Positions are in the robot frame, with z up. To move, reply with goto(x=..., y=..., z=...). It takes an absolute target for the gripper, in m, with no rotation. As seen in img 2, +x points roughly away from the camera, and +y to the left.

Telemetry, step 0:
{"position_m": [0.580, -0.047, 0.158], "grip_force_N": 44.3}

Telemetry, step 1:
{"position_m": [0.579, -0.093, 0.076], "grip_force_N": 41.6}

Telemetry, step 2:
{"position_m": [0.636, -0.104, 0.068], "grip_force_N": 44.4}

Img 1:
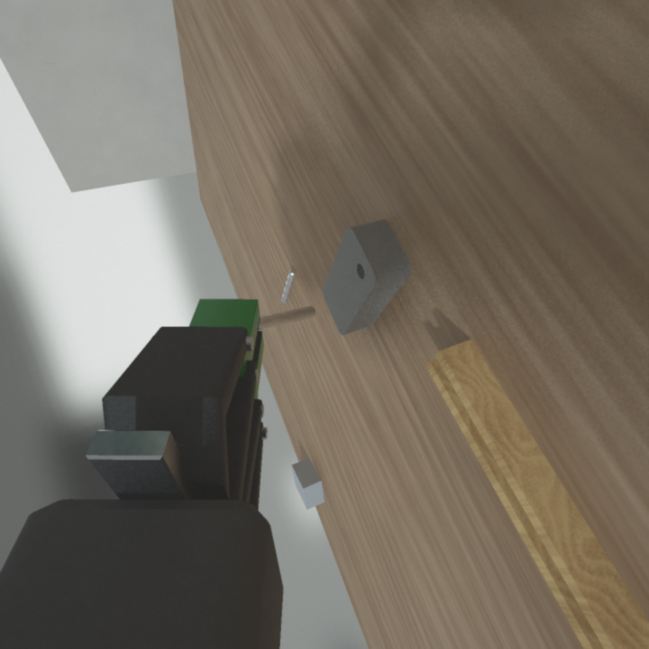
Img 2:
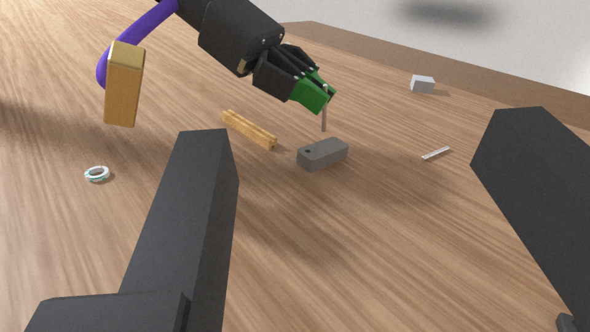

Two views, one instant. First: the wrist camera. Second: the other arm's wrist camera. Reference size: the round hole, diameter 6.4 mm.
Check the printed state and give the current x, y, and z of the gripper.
[0.636, -0.104, 0.068]
